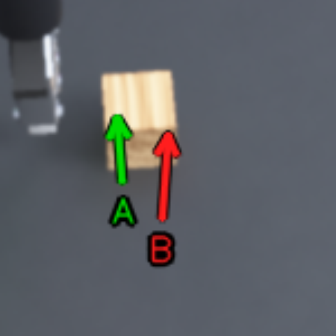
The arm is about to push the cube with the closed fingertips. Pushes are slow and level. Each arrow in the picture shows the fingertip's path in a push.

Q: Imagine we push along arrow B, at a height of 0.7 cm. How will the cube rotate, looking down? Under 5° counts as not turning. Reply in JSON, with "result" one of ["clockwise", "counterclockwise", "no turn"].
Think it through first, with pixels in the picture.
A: The push goes from (162, 217) to (168, 135).
In the picture, it goes mostly up.
The center of mass is at (139, 120). Projected to the push's height, it's at (139, 130).
The push's line passes right of the center of mass.
Pushing up, right of the center of mass, turns it counterclockwise.
Answer: {"result": "counterclockwise"}
